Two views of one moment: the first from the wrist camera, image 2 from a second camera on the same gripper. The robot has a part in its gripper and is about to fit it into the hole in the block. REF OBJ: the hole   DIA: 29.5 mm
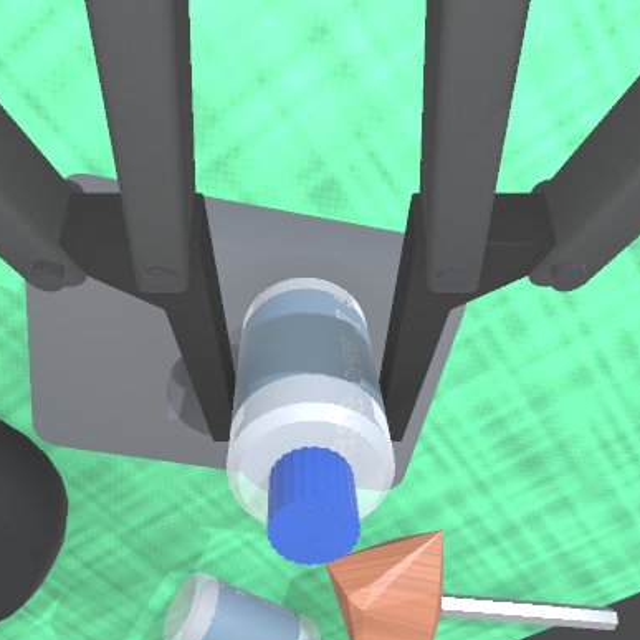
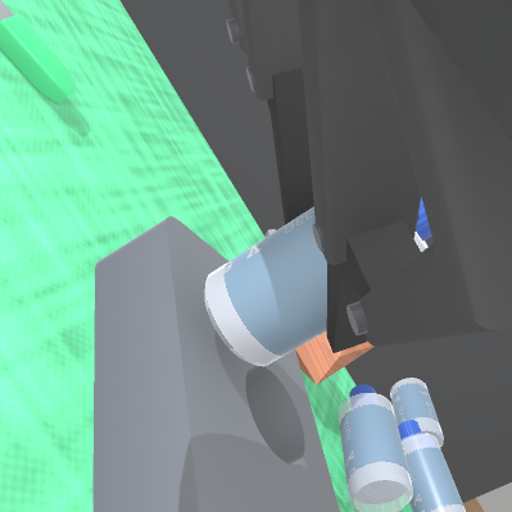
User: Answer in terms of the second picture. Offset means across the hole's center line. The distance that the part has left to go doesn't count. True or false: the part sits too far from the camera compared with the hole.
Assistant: False
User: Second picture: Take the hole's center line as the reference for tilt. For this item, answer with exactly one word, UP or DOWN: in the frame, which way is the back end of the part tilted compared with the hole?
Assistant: UP
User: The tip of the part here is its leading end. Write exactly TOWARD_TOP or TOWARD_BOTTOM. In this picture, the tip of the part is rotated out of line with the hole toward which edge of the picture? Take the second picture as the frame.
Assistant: TOWARD_BOTTOM
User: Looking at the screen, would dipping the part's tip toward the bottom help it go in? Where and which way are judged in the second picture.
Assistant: No
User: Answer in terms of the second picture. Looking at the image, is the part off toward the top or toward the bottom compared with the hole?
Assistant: It's off toward the top of the image.
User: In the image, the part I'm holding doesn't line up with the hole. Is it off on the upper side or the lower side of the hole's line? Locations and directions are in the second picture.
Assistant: upper
